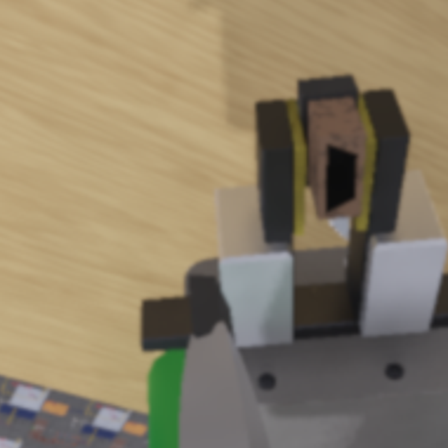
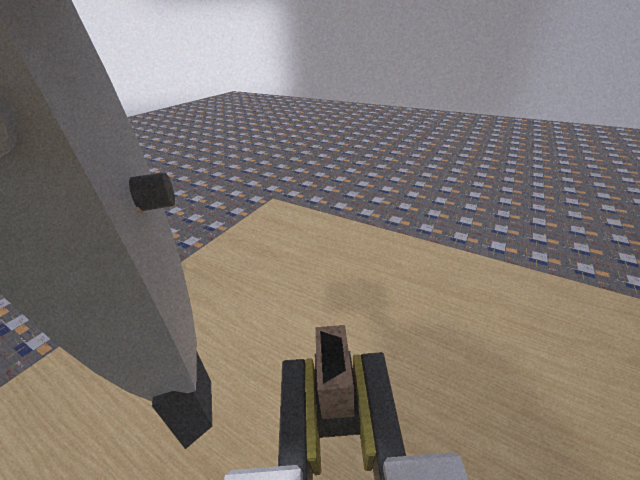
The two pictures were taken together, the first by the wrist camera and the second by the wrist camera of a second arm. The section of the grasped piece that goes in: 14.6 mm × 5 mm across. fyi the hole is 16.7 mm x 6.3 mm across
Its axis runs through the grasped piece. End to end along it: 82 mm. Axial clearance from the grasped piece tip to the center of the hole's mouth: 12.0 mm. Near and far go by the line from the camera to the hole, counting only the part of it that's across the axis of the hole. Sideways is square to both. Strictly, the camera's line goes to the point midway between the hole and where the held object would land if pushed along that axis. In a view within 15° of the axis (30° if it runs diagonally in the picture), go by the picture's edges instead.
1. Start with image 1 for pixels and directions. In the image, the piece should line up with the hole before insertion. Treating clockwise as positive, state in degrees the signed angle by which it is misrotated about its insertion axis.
-15°
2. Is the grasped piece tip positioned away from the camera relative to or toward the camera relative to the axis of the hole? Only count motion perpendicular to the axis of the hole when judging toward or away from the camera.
away
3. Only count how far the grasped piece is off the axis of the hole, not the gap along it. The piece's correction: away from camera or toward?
Toward the camera.
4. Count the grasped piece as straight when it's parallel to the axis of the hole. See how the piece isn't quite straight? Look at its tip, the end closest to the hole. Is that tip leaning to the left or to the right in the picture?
Left
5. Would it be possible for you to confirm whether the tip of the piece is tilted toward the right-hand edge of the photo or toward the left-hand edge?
It is tilted toward the left-hand edge.
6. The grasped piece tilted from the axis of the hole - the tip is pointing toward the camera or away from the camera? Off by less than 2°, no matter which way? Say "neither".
neither
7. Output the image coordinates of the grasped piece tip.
(211, 294)
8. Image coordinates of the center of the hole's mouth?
(341, 178)
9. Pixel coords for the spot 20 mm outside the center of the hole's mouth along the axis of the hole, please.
(359, 235)
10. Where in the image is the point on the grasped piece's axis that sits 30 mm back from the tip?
(224, 404)
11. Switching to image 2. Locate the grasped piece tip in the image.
(200, 407)
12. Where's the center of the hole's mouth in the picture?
(332, 354)
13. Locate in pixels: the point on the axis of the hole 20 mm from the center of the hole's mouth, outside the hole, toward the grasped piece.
(328, 305)
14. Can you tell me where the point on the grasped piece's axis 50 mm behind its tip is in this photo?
(76, 192)
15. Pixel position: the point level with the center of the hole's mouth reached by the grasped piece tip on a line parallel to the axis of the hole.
(216, 433)
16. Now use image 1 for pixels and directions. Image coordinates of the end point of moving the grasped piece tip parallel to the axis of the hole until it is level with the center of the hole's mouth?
(209, 259)
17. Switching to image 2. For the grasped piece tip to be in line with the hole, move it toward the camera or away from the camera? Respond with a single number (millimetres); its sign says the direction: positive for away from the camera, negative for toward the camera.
7.4
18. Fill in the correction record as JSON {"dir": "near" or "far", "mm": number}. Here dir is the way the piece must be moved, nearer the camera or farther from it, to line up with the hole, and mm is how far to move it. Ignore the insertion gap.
{"dir": "far", "mm": 7.4}
